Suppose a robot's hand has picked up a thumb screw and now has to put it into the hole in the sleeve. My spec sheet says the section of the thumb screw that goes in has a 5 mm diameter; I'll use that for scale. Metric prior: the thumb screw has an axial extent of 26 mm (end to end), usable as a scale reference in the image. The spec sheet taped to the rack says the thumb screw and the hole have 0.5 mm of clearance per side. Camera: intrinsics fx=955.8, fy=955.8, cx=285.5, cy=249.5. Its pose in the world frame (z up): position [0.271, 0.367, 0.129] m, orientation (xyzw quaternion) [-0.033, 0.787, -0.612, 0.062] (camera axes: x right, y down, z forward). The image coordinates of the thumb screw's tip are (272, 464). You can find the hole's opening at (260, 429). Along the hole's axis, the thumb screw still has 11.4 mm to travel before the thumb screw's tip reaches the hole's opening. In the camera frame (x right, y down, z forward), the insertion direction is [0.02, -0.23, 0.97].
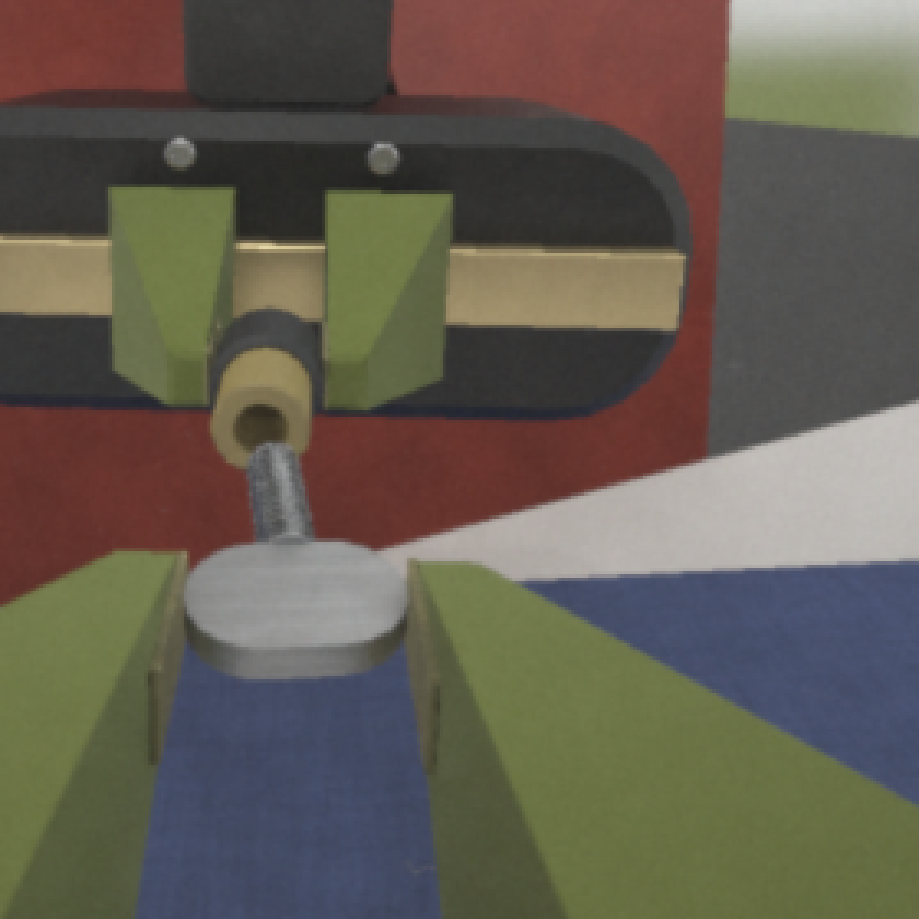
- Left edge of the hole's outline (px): (233, 426)
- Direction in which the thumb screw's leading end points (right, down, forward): [-0.10, -0.33, 0.94]
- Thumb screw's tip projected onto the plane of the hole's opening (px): (277, 416)
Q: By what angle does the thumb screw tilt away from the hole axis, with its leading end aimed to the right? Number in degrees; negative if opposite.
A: -8
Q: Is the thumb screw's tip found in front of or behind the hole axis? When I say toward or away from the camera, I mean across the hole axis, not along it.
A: In front
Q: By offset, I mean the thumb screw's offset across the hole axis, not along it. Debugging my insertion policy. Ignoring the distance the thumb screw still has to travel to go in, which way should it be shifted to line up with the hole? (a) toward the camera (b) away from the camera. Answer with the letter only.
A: b
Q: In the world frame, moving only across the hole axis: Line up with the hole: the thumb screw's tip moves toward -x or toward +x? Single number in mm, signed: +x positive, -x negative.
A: 1.8
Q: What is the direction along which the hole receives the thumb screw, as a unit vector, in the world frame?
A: [0.11, -0.99, -0.02]
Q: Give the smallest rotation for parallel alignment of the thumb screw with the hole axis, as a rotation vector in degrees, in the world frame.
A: [6, 1, -7]
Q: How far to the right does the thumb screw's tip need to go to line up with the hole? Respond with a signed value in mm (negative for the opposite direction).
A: -1.6
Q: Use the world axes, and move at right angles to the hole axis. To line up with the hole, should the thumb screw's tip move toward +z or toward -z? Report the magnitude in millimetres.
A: -z, 1.4 mm
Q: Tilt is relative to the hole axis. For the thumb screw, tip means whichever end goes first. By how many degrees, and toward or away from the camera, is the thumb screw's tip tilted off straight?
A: 5 degrees, toward the camera.
